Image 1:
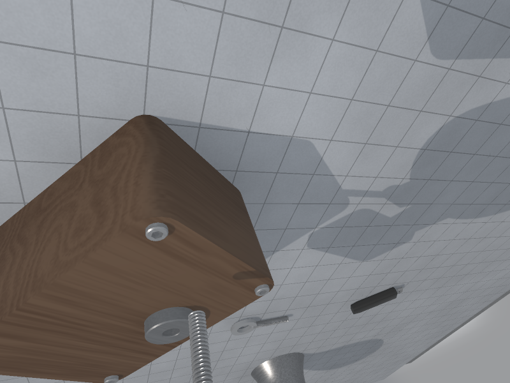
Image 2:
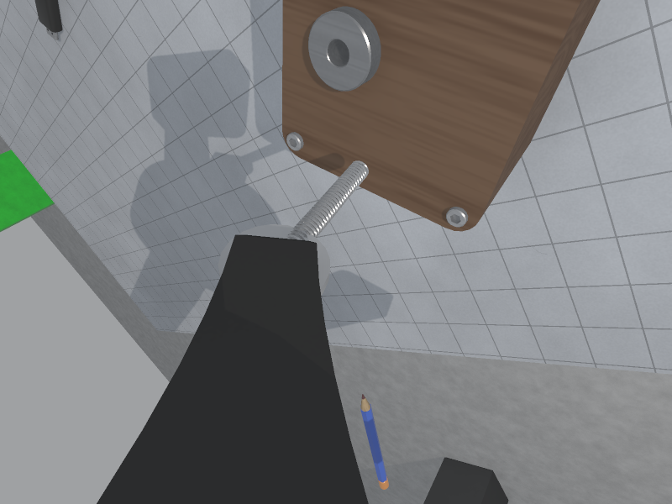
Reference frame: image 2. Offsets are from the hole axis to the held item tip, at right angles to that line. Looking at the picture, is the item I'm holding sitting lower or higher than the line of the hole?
lower
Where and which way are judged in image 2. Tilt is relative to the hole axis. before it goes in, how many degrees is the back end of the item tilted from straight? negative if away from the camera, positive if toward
+5°
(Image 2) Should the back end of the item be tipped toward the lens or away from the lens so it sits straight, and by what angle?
Away from the lens, 5°
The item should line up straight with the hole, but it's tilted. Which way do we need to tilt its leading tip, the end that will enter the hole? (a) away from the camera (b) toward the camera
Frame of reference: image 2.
b
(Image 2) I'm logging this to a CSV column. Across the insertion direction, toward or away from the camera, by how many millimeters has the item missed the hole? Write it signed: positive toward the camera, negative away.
-6.6
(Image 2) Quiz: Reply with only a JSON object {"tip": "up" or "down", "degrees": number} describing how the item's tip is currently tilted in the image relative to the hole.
{"tip": "up", "degrees": 5}
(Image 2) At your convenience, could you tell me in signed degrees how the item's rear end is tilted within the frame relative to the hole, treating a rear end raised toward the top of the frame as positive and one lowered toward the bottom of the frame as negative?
-5°
